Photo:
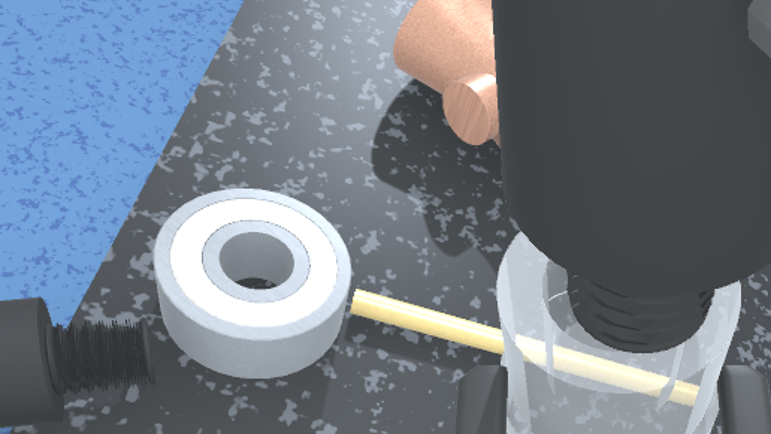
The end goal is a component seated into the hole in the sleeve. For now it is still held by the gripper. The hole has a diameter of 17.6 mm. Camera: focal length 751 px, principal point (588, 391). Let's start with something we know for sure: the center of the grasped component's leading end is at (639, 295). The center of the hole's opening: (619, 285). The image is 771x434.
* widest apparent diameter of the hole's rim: 154 px
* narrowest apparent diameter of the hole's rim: 125 px
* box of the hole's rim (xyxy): [542, 226, 696, 351]
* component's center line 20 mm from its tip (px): (657, 157)
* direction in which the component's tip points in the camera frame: [-0.02, 0.47, 0.88]
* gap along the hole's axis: 2.5 mm
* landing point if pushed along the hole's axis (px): (637, 308)
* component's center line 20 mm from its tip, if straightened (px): (657, 157)
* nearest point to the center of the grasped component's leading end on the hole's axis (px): (620, 272)

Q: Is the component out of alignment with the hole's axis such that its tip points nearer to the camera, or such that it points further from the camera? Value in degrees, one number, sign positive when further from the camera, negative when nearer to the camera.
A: 0

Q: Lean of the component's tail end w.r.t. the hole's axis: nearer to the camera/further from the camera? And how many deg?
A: 0 degrees

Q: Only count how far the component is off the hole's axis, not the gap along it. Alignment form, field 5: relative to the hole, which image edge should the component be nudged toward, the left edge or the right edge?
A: Left edge

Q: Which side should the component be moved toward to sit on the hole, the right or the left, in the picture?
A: left

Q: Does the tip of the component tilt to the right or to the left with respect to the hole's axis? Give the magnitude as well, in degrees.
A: 0 degrees

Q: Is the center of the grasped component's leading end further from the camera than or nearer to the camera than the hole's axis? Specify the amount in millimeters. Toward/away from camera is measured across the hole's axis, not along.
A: nearer, 2.8 mm

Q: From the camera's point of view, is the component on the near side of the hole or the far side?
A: The near side.
